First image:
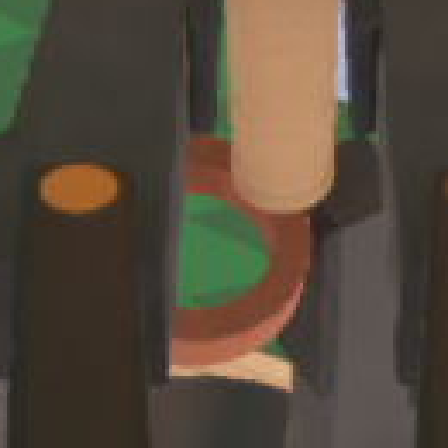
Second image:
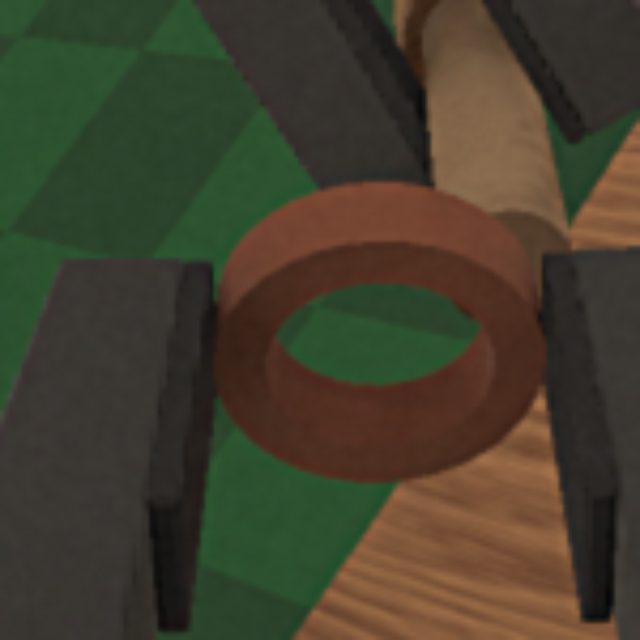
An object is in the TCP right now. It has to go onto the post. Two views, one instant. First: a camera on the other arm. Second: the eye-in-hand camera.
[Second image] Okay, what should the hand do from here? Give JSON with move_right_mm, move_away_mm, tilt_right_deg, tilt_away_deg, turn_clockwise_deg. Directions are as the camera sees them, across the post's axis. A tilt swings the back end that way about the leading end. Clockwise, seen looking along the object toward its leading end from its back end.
{"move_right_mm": 9.8, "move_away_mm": 0.2, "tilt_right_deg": 0, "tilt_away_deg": -13, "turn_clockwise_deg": 0}
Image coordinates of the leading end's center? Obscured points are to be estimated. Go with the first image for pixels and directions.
[193, 234]
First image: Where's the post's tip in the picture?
[282, 173]
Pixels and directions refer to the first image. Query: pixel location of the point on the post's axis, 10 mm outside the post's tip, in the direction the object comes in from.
[282, 233]
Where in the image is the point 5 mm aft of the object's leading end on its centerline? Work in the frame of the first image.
[190, 255]
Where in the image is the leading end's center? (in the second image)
[377, 305]
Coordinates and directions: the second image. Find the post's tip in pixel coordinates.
[508, 269]
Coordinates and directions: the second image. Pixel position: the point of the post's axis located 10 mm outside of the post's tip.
[518, 333]
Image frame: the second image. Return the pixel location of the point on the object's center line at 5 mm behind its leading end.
[379, 351]
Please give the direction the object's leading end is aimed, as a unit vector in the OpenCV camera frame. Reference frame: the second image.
[-0.02, -0.46, 0.89]
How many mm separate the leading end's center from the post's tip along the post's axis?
4 mm
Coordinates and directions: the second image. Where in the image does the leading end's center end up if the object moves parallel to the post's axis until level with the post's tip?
[376, 279]
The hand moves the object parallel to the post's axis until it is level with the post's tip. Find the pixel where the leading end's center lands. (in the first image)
[191, 208]
